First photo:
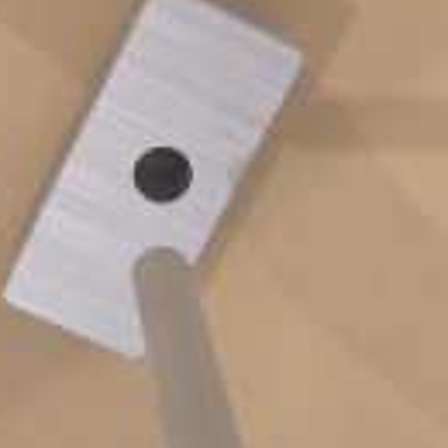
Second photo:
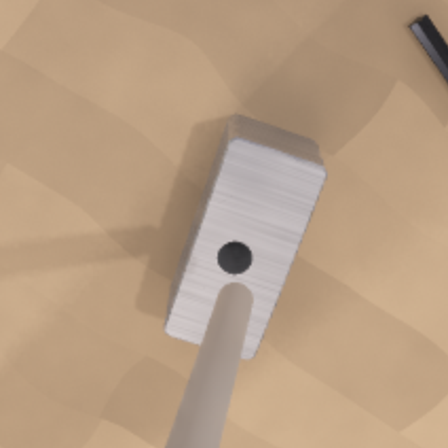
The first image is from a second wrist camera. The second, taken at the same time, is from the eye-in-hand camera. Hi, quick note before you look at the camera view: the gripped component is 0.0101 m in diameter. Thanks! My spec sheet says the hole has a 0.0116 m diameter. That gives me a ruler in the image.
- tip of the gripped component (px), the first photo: (161, 273)
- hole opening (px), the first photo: (162, 175)
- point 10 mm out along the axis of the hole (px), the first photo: (163, 188)
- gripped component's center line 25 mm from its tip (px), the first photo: (177, 339)
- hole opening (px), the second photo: (234, 258)
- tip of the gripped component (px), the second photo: (235, 299)
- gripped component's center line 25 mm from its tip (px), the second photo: (225, 332)
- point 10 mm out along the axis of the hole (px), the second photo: (234, 269)
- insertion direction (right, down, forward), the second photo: [0.09, -0.46, 0.89]
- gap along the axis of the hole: 44.3 mm
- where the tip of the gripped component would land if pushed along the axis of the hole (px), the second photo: (235, 242)
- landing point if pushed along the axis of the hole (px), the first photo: (158, 200)
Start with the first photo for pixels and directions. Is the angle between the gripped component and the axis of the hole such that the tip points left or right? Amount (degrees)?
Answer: 5 degrees left
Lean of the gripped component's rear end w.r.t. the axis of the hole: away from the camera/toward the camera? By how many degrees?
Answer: 6 degrees away
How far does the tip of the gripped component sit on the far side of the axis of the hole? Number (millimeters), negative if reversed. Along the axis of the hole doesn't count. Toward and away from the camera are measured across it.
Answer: +5.2
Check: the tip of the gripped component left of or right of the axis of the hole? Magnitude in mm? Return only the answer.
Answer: 1.1 mm left
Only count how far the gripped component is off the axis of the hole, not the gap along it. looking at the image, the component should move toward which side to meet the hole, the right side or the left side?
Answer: the right side
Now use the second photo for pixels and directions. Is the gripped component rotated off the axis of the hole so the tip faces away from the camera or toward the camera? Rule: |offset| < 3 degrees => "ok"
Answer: away
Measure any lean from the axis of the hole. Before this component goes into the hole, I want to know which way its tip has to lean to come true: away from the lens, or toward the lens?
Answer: Toward the lens
